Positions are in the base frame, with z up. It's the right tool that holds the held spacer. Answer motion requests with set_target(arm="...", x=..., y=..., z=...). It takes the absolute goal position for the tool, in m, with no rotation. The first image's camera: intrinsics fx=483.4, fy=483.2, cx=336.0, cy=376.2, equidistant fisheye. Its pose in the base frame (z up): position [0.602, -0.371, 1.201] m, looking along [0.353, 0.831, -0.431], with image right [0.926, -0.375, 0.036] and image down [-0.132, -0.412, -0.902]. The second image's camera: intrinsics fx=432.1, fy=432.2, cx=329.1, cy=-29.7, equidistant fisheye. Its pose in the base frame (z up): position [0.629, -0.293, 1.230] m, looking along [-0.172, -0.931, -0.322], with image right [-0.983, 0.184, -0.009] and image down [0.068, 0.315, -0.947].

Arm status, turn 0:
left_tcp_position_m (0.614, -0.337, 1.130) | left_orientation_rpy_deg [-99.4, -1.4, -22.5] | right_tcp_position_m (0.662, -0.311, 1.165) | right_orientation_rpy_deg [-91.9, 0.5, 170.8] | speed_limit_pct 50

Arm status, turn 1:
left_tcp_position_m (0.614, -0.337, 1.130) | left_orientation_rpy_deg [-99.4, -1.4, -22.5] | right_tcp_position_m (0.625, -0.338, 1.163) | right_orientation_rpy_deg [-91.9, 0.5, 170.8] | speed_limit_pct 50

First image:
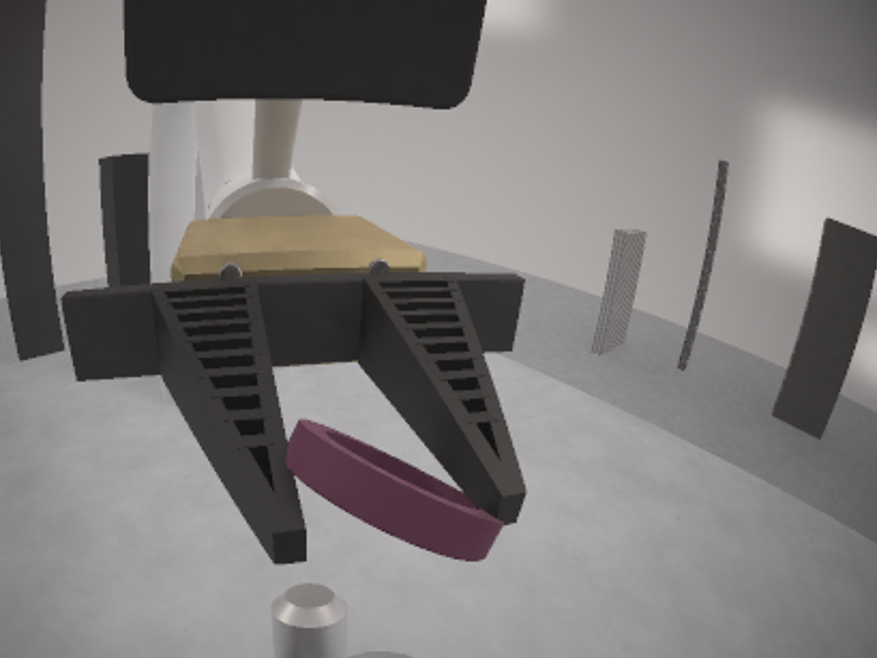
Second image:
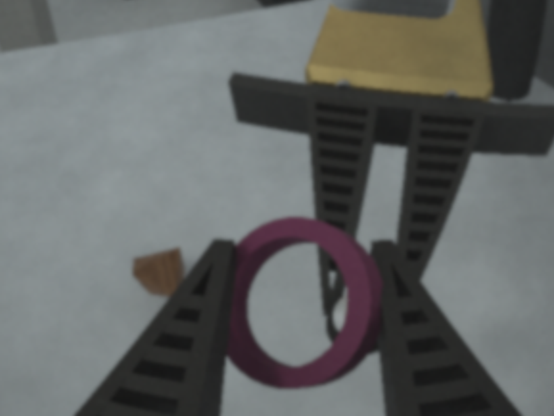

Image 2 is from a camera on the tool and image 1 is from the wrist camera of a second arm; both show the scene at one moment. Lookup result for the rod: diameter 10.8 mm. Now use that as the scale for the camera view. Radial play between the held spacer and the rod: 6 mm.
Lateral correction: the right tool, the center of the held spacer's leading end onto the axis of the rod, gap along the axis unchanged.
set_target(arm="right", x=0.615, y=-0.335, z=1.163)
